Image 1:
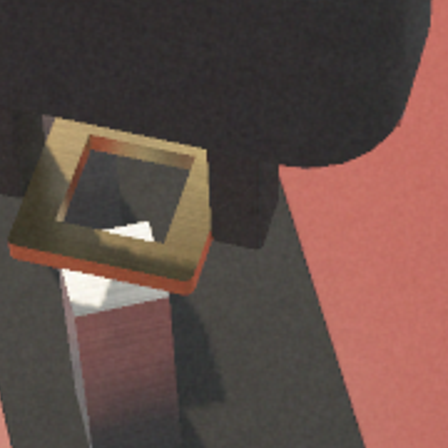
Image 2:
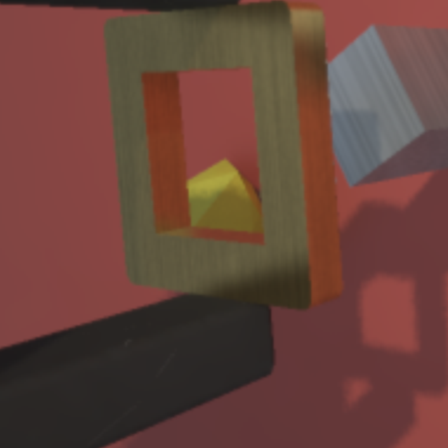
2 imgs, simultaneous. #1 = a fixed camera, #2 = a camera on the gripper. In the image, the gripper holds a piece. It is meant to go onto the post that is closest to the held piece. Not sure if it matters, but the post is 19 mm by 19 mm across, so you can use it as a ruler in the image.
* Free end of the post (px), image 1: [111, 268]
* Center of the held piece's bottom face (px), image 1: [127, 203]
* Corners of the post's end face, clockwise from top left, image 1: [54, 240], [148, 221], [169, 296], [74, 316]
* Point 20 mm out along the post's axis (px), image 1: [104, 208]
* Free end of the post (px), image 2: [361, 107]
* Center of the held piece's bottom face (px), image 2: [236, 151]
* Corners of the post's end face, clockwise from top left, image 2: [302, 86], [372, 24], [425, 130], [350, 187]
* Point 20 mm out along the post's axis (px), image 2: [243, 116]
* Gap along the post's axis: 0.022 m
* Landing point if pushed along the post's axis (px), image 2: [367, 135]
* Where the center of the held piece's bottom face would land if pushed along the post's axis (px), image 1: [134, 269]
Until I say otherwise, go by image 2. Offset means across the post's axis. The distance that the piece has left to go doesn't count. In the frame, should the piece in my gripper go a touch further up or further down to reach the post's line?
up
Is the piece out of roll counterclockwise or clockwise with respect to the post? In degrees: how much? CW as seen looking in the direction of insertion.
Clockwise, 29°
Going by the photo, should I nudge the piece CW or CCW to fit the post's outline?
Nudge it 29° CCW.
